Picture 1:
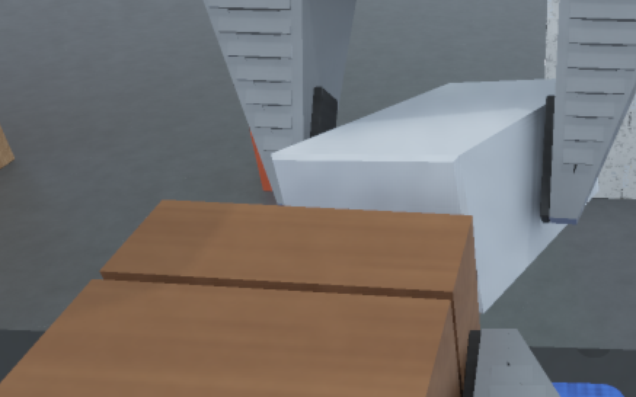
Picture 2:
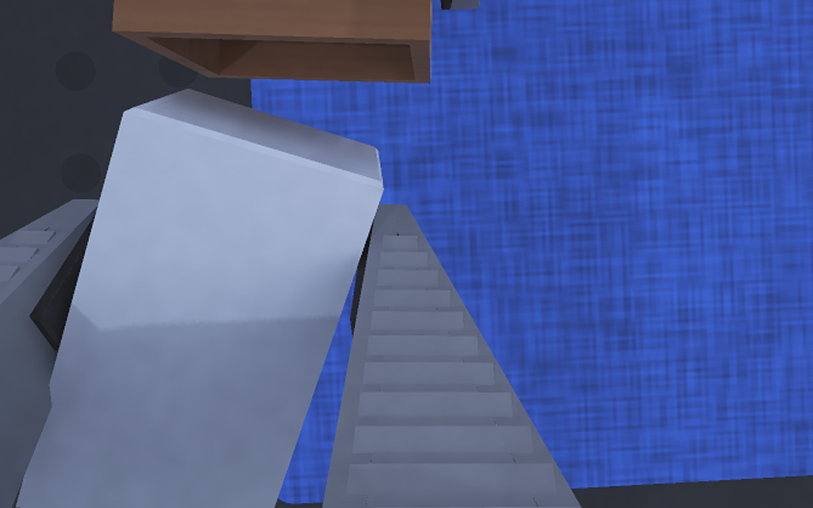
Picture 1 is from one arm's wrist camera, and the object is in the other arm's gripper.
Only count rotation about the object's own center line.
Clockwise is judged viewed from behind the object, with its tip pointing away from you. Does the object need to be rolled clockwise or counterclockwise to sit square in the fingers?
Counterclockwise
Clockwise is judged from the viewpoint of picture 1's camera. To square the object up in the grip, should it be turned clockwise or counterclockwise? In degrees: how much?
Clockwise, 8°
